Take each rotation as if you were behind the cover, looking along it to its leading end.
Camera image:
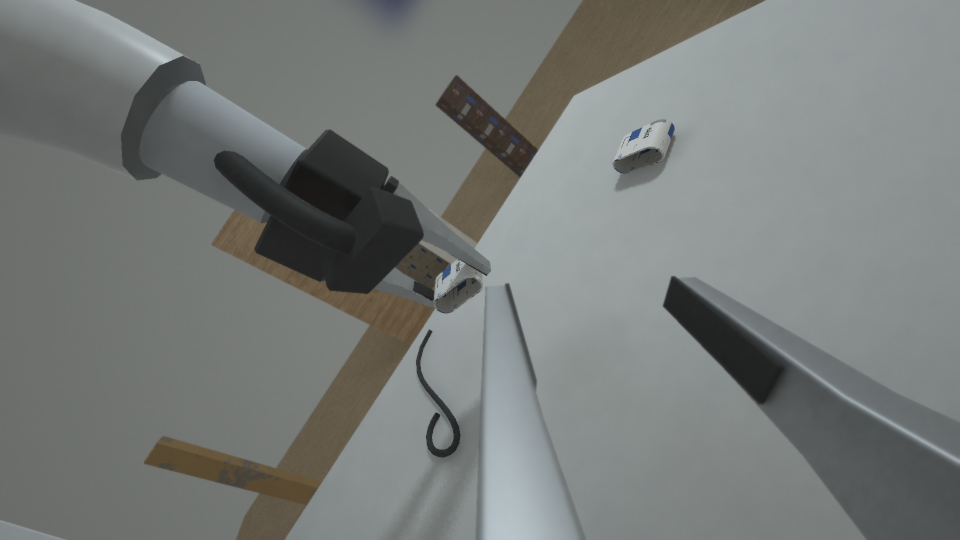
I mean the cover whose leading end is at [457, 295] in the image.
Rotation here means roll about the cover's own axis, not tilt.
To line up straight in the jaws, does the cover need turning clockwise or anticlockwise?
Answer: clockwise
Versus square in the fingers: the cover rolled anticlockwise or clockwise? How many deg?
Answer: 7° anticlockwise
